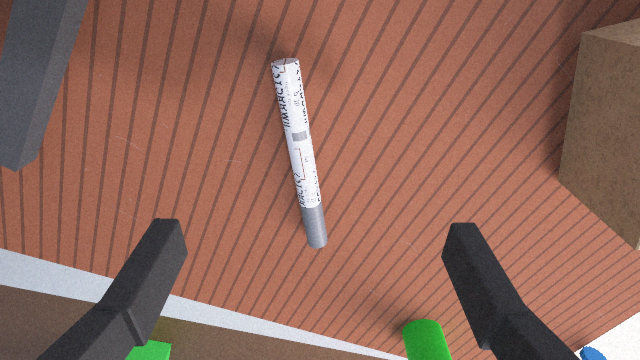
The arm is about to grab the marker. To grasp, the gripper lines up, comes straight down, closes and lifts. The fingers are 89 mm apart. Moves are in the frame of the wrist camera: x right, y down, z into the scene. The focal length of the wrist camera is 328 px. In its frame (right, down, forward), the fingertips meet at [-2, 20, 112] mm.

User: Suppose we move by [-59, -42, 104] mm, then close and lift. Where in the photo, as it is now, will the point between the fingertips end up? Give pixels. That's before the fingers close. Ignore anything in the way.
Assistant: [227, 146]

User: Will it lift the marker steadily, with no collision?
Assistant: No

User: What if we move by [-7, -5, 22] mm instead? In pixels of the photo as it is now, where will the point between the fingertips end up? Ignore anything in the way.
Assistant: [299, 217]

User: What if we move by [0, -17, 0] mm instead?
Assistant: [315, 188]

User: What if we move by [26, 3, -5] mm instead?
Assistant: [395, 250]

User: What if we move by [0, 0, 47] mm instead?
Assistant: [316, 221]

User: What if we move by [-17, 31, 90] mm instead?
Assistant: [289, 262]

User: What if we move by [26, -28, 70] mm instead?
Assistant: [363, 165]

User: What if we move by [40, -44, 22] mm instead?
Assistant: [414, 120]

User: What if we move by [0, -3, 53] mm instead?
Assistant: [316, 213]
